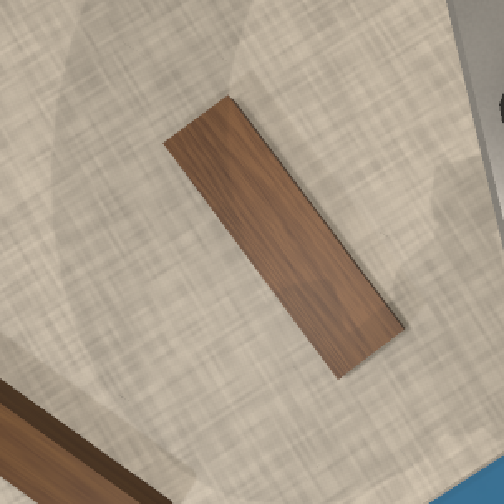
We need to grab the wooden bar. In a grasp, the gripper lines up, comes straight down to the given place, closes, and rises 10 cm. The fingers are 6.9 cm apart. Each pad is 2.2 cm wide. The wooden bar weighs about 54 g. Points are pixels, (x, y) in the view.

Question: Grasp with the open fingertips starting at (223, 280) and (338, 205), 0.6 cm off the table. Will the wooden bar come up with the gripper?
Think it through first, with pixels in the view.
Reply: Way in: clear.
The fingers overlap it by 0.9 cm from their tips.
Width at the pads: 4.0 cm
Once gripped, the pads press on it head-on.
Weight: about 54 g
Center of mass: (285, 236), 0.1 cm horizontally from the middle of where it's gripped
The pads can hold that.
Answer: Yes
